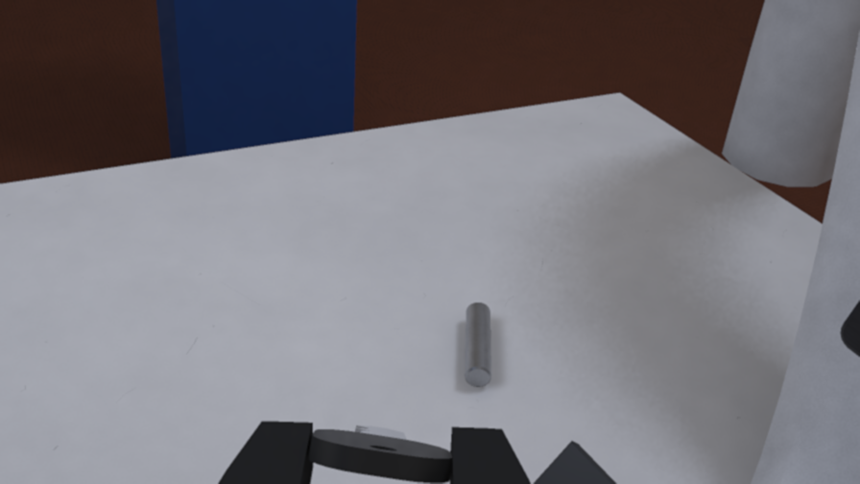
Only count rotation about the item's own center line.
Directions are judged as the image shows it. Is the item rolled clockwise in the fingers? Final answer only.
yes
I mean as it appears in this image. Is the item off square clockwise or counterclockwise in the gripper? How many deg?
clockwise, 7°
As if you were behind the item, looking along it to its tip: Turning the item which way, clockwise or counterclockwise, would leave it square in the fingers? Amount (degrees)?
counterclockwise, 7°
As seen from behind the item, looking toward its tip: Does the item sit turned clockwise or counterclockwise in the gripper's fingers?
clockwise
